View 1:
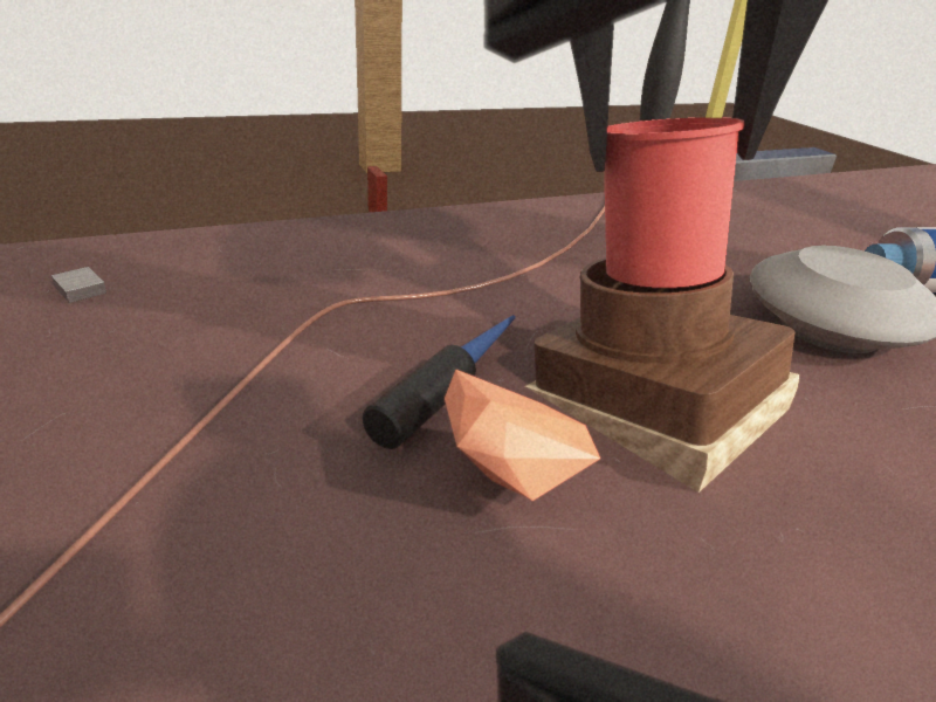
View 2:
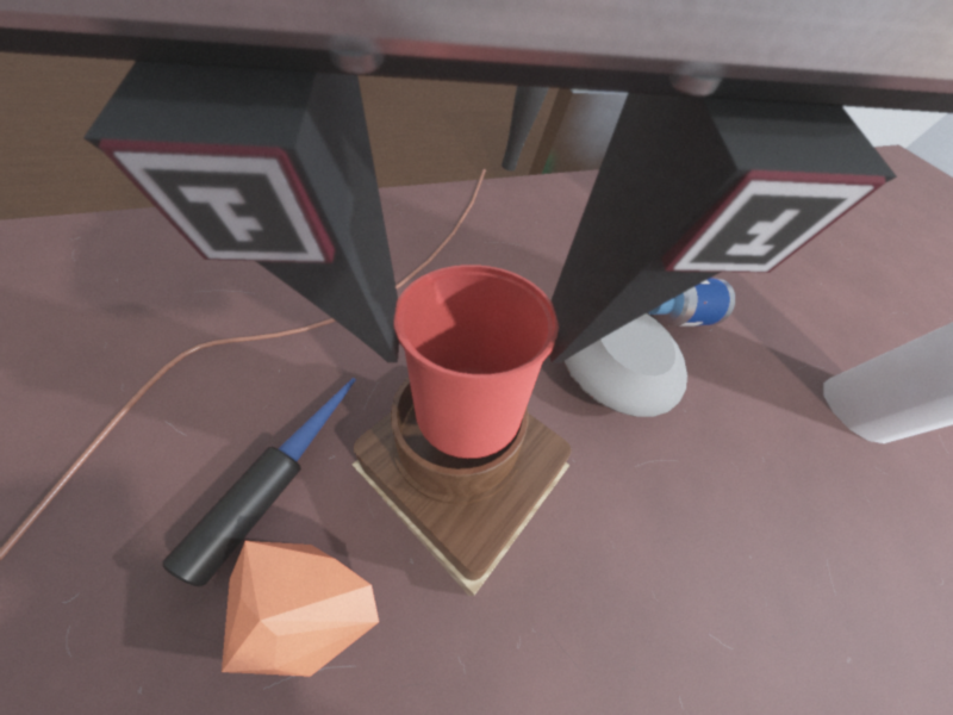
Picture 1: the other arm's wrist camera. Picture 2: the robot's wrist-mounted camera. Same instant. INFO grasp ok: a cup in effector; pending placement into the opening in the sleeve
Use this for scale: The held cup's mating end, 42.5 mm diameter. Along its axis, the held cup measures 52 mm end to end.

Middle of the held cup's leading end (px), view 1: (663, 269)
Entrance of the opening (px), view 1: (654, 271)
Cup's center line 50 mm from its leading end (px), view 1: (669, 130)
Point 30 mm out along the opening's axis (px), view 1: (657, 191)
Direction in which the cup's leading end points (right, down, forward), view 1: [0.08, 0.91, 0.40]
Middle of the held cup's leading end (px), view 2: (468, 408)
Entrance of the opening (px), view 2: (460, 408)
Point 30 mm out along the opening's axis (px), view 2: (463, 361)
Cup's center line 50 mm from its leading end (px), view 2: (476, 317)
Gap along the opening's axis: 0.6 mm
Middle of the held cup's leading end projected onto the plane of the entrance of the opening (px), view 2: (468, 409)
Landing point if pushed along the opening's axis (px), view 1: (663, 270)
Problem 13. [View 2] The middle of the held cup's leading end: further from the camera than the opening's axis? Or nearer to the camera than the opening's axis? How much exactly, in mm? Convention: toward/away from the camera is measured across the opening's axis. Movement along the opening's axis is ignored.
Further, 0.1 mm
